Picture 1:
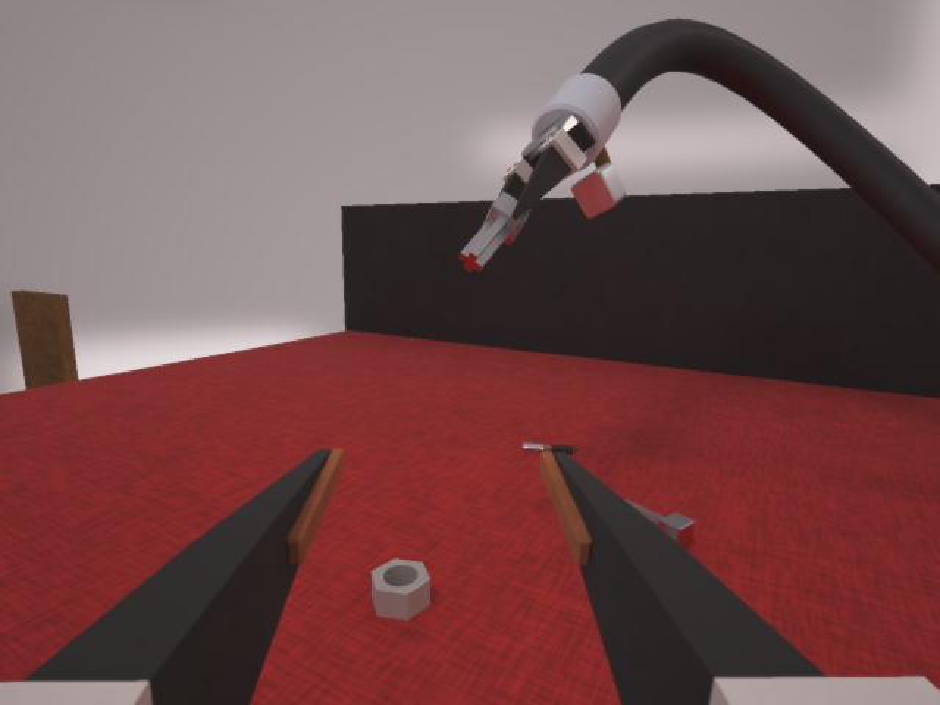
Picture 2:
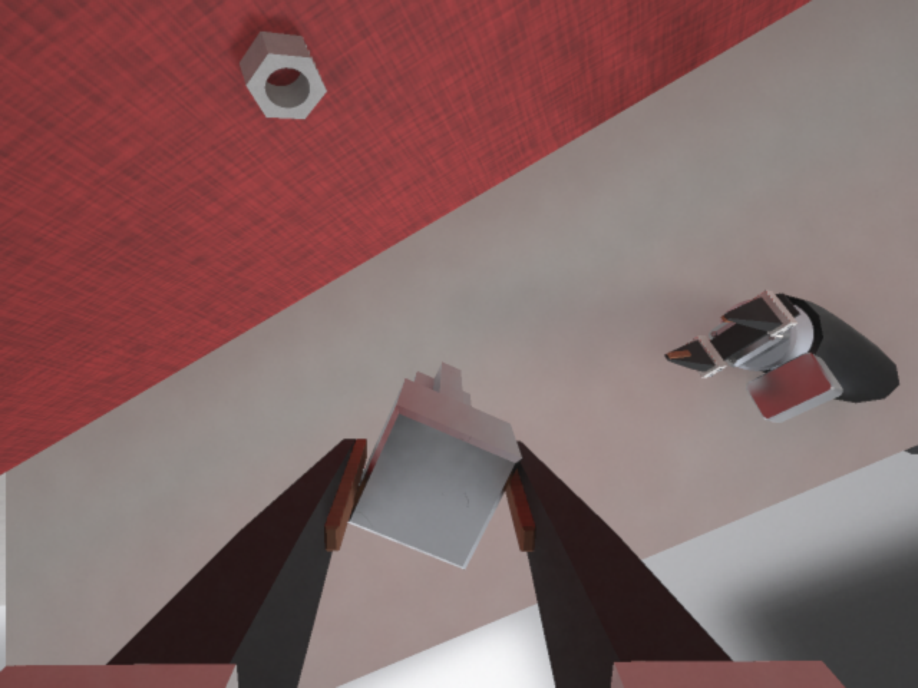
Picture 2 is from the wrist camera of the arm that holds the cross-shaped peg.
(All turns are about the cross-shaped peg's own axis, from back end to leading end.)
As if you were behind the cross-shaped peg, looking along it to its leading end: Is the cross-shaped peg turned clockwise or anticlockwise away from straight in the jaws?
clockwise
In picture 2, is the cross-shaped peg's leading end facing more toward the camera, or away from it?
away
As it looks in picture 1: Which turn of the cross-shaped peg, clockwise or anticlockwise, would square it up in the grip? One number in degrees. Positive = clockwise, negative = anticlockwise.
23
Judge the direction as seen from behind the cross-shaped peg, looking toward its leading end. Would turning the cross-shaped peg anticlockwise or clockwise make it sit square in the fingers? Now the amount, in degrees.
23 degrees anticlockwise
